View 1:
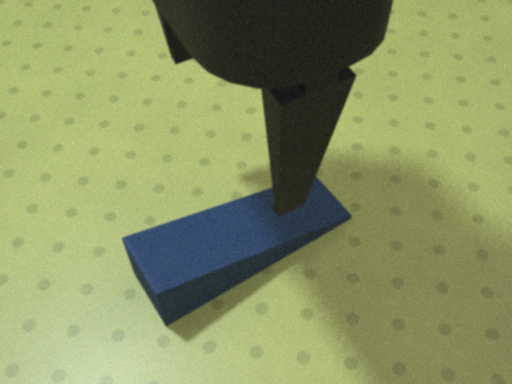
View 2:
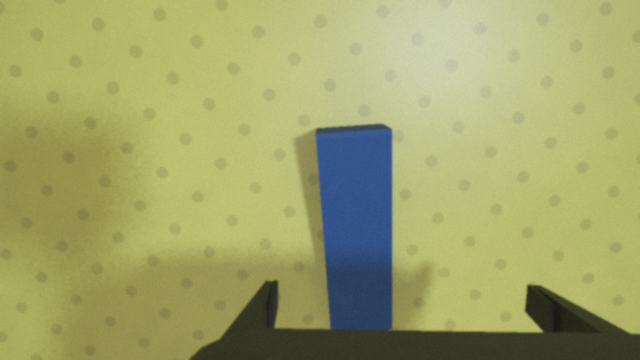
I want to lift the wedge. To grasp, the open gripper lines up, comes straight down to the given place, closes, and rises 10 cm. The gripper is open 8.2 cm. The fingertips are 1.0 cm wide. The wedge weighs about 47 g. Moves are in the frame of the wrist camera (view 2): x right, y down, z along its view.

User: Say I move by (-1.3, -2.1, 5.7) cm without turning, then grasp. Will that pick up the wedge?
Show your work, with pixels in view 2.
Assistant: Open fingertips: (259, 217) and (441, 220)
Their height above the table: 1.2 cm
Way in: clear.
The fingers overlap it by 0.9 cm from their tips.
Width at the pads: 3.0 cm
Once gripped, the pads press on it head-on.
Weight: about 47 g
Center of mass: (355, 208), 0.5 cm horizontally from the middle of where it's gripped
The pads can hold that.
Answer: Yes.
